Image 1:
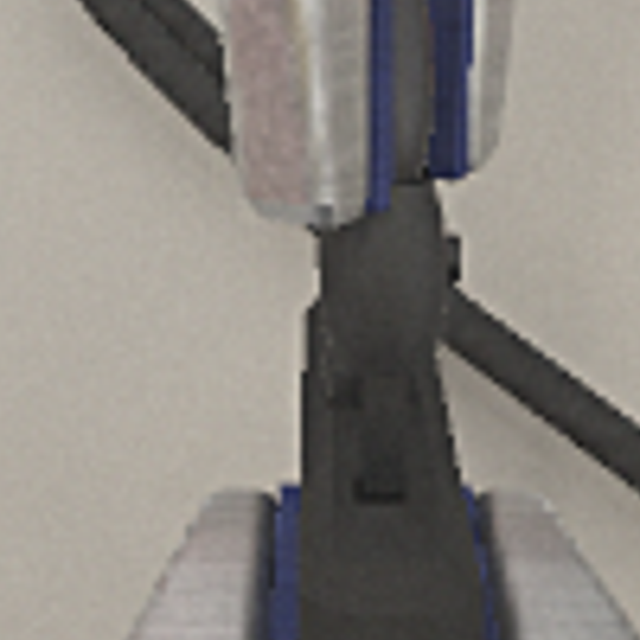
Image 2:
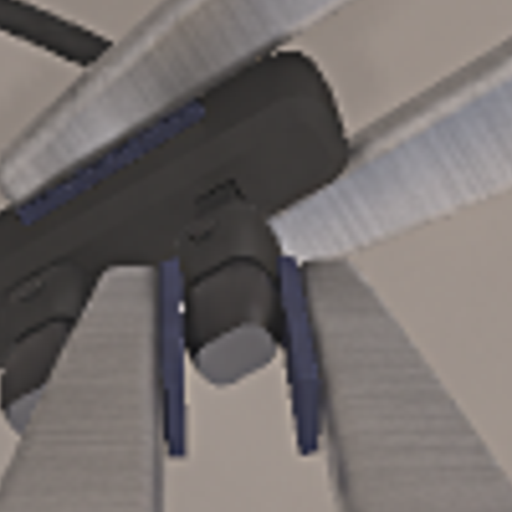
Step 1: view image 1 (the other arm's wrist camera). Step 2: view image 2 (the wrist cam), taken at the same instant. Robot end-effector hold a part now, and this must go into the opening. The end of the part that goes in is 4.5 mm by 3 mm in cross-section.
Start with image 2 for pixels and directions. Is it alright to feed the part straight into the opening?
Yes. It's lined up and straight, so push it straight in.

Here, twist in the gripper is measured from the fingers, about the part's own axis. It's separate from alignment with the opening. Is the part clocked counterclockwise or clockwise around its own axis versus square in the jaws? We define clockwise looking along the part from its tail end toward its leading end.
counterclockwise
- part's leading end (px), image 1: (382, 486)
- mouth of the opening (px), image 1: (381, 489)
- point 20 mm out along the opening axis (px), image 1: (383, 207)
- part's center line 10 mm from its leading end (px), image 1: (382, 348)
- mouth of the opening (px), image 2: (220, 201)
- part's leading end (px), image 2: (220, 201)
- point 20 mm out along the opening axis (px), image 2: (228, 280)
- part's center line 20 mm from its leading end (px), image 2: (228, 281)
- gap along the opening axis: 0.2 mm
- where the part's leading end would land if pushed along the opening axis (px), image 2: (220, 200)
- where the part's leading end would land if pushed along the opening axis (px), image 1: (382, 488)
